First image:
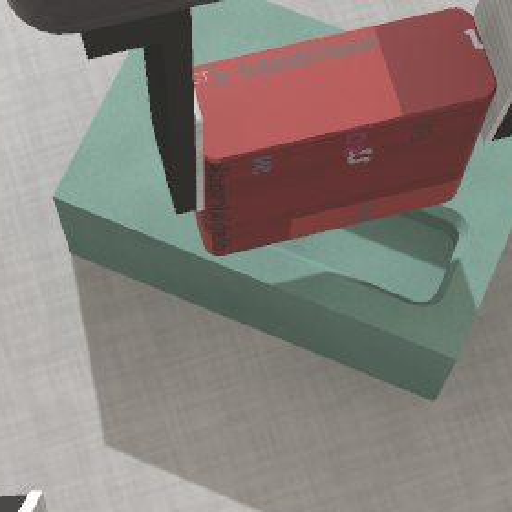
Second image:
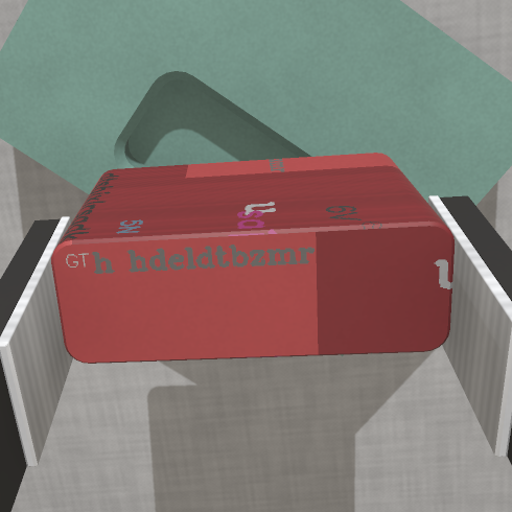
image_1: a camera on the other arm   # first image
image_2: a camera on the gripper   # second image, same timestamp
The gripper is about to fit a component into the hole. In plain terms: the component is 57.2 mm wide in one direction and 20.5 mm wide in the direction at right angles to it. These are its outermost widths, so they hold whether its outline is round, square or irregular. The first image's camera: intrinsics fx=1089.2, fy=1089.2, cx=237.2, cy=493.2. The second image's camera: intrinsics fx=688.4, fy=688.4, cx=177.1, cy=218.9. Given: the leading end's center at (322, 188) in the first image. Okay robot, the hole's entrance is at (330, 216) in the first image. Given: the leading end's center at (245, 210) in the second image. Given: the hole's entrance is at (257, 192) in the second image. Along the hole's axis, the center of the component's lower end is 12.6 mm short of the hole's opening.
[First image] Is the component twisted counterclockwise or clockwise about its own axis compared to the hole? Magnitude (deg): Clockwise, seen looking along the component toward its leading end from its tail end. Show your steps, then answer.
Across its leading end, its midline runs from (198, 218) to (445, 159)
Matched to the hole, that would run from (205, 143) to (442, 235)
So it's rolled about 38° counterclockwise
=> Counterclockwise, 38°
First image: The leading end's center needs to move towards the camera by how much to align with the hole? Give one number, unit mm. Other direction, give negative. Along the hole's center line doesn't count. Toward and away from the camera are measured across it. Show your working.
The first image: leading end at (322, 188), hole at (330, 216)
The second image: leading end at (245, 210), hole at (257, 192)
Let g be the gap along the axis, d the offset away from the first image's camera, and s the offset to the right in the first image
s ≈ -2.8 mm
In the first image it looks 5.4 mm out along the axis: 0.48 g + 0.88 d + 0.01 s = 5.4
In the second image it looks 3.2 mm out along the axis: 0.31 g - 0.85 d + 0.43 s = 3.2
Solving: g = 12.5 mm, d = -0.6 mm
=> -0.6
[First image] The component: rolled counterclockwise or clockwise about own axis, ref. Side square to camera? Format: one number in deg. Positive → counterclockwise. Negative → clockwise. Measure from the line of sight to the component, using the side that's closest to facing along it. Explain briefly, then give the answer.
Across its leading end, its midline runs from (198, 218) to (445, 159)
Square to the camera, that would run from (195, 171) to (450, 206)
So it's rolled about 23° counterclockwise
=> 23
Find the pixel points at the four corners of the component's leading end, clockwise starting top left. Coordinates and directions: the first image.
(187, 179), (432, 121), (458, 198), (209, 258)
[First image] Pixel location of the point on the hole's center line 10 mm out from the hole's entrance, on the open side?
(334, 194)
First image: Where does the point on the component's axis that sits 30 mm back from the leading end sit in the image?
(334, 108)
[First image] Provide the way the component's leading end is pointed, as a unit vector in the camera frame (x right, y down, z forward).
[0.00, 0.24, 0.97]
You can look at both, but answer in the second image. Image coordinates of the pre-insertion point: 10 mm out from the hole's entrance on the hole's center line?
(259, 208)
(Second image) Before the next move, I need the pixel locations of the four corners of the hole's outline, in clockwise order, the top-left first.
(171, 72), (398, 226), (335, 301), (115, 158)
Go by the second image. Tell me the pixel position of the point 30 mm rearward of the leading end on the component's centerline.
(248, 273)
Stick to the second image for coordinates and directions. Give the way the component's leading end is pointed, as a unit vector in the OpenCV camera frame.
[0.08, -0.34, 0.94]
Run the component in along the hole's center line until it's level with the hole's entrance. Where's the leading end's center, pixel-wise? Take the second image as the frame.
(244, 191)
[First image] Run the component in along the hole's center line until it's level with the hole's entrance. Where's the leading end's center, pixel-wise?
(318, 217)
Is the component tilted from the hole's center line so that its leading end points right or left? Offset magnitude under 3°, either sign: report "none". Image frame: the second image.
none
